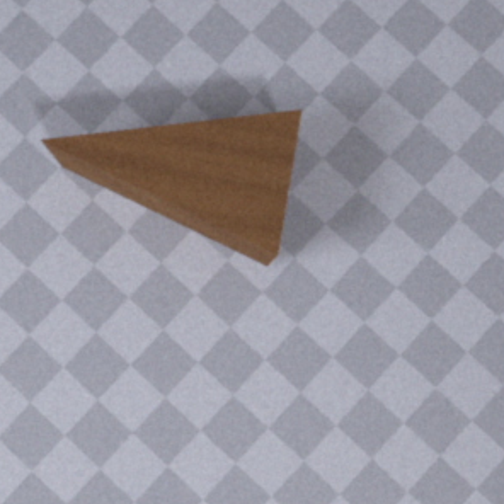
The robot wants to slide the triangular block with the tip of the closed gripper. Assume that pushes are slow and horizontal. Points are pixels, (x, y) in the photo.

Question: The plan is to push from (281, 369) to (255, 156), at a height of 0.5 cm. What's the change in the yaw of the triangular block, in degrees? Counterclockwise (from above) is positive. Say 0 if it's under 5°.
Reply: 55
